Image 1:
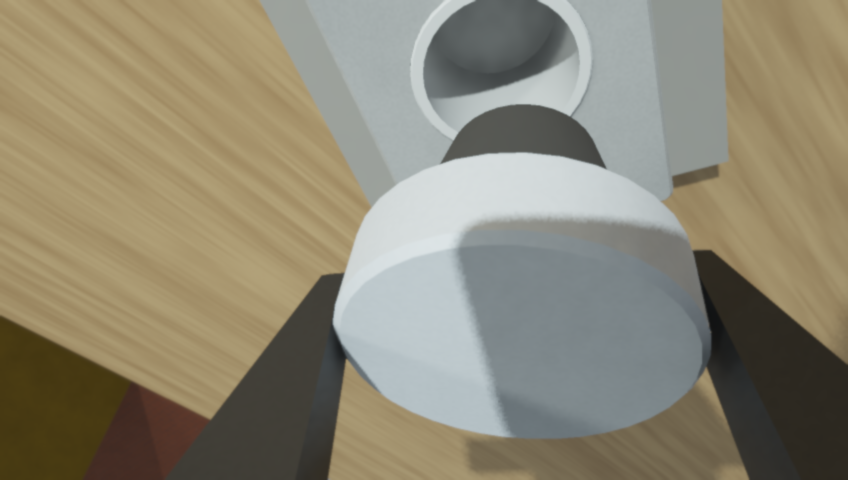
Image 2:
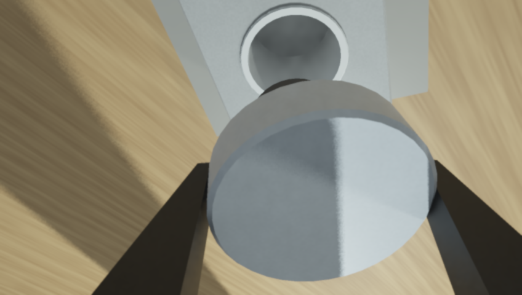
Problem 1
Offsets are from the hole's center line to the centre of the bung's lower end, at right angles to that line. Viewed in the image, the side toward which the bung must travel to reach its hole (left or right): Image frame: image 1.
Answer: Left
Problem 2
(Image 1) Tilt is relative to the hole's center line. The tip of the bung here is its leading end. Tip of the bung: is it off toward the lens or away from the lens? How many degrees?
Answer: Toward the lens, 5°
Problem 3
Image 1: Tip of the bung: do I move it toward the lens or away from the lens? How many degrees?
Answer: Away from the lens, 5°
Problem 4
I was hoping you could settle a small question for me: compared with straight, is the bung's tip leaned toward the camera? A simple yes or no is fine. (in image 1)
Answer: Yes
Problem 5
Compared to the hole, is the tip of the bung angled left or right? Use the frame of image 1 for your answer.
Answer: Right.
